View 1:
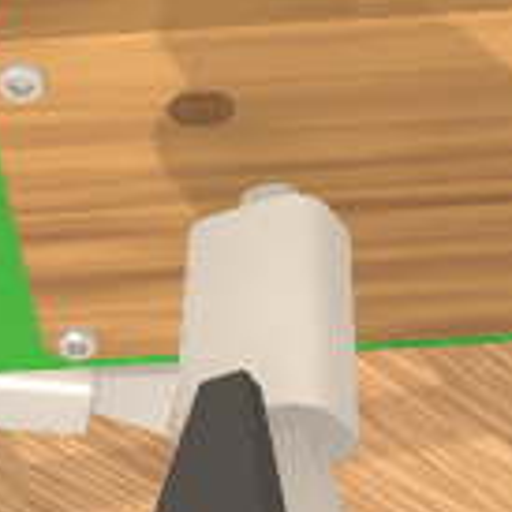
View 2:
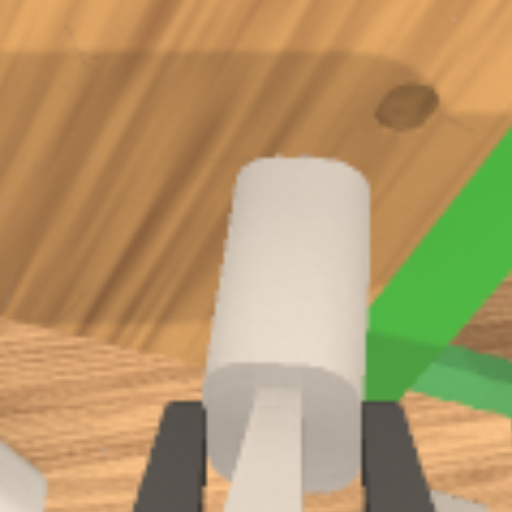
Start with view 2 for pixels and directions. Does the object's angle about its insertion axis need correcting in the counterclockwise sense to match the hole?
No.
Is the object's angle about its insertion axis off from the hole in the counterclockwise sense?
Yes.
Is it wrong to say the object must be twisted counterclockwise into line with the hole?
Yes
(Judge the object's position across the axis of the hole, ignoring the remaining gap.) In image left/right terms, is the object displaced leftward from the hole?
Yes
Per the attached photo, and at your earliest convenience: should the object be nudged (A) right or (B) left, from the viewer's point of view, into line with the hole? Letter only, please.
A
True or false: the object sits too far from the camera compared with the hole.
True
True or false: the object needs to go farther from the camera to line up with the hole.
False
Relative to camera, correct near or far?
Near
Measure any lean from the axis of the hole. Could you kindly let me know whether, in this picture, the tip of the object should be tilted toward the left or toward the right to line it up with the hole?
The tip should be tilted toward the left.
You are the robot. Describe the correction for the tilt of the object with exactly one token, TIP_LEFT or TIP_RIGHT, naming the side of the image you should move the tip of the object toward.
TIP_LEFT
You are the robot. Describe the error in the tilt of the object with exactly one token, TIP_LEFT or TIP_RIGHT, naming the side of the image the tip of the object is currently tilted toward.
TIP_RIGHT
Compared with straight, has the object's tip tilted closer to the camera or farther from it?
Farther from the camera.
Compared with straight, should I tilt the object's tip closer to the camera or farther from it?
Closer to the camera.
